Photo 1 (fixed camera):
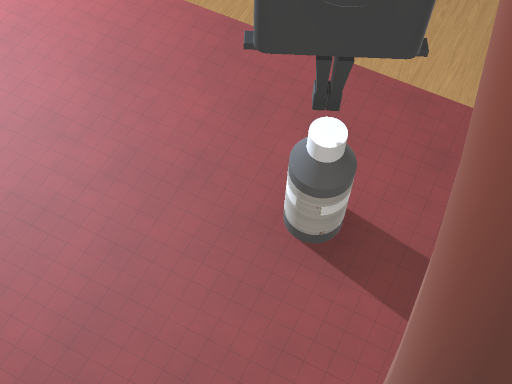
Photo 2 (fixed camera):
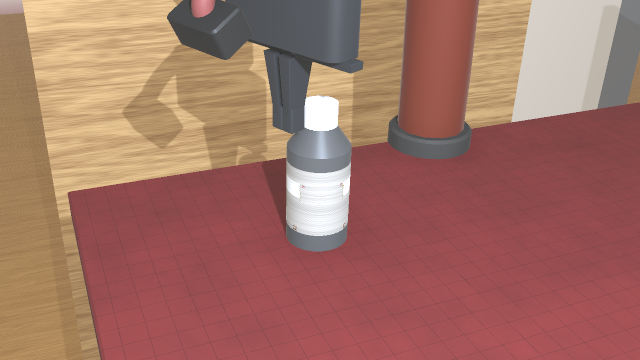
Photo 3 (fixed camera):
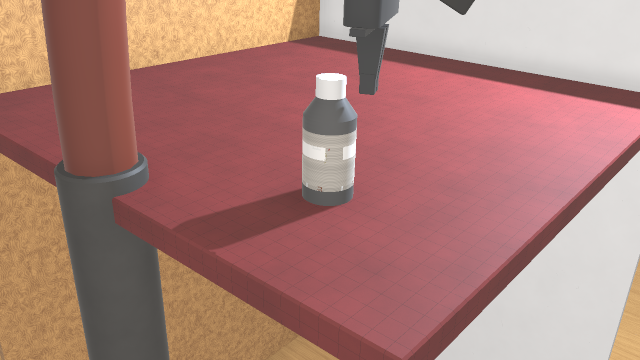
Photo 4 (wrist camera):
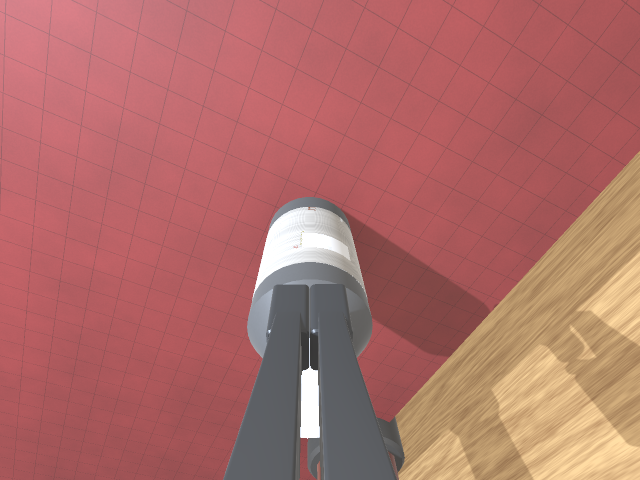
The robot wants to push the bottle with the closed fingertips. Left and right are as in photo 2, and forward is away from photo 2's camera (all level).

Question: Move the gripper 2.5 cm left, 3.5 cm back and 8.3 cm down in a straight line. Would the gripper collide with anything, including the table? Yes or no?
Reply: No
